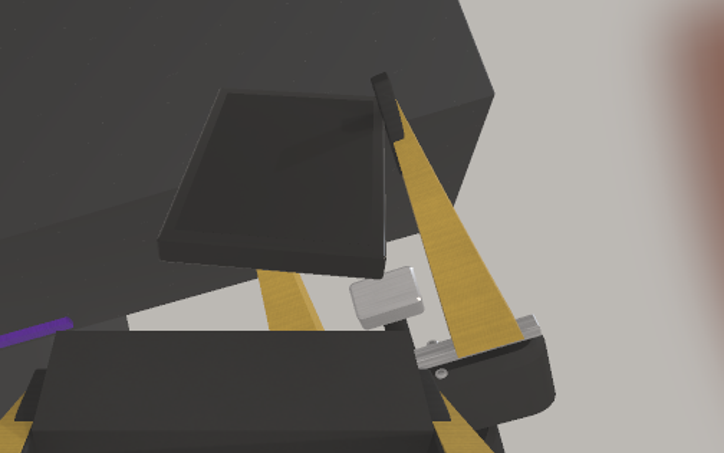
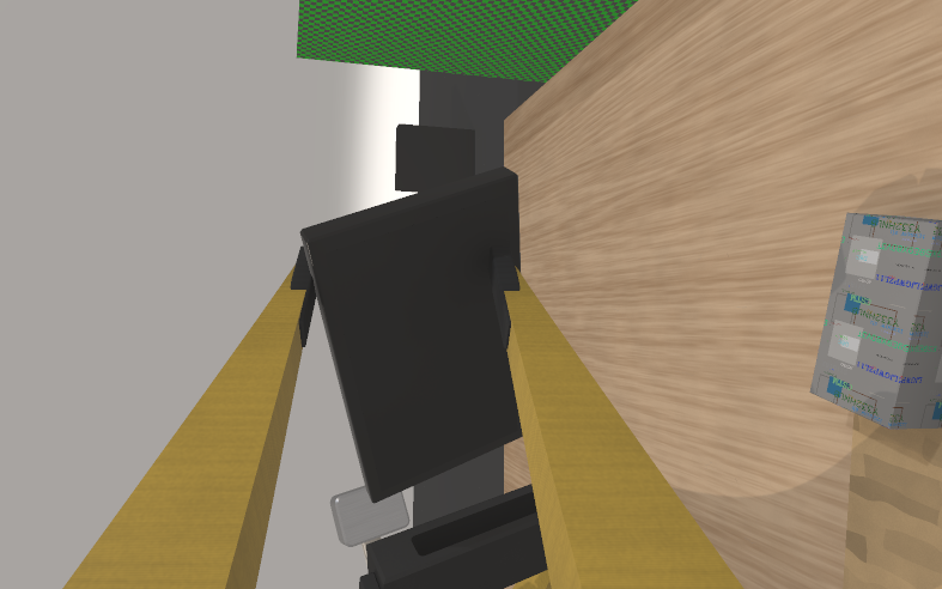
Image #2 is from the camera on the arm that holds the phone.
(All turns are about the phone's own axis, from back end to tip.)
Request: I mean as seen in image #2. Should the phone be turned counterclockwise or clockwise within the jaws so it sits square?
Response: Clockwise
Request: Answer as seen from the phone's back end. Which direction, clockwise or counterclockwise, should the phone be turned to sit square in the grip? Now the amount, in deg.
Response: Clockwise, 24 deg
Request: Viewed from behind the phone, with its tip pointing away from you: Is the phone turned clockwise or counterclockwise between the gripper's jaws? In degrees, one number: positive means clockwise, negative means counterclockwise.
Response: -24
